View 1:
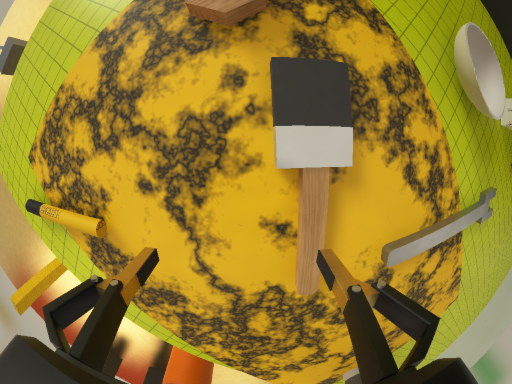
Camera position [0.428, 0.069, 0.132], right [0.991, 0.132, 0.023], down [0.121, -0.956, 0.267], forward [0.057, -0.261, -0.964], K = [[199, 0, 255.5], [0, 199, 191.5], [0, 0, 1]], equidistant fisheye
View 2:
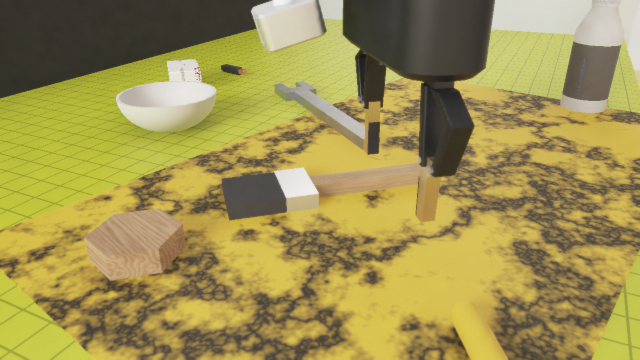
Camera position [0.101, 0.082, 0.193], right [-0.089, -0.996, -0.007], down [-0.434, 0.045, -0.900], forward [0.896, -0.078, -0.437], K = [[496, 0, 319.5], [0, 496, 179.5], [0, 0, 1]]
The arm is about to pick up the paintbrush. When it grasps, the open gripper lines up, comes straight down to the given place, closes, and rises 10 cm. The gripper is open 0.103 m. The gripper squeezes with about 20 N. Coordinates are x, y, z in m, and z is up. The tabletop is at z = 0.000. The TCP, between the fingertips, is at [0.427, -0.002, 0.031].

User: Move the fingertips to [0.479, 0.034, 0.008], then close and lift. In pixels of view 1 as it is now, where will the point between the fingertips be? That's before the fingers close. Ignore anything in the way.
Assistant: [318, 202]

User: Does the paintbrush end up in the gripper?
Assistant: Yes

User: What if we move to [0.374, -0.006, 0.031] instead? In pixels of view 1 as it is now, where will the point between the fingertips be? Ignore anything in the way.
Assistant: [155, 251]

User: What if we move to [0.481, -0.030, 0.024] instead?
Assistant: [306, 288]
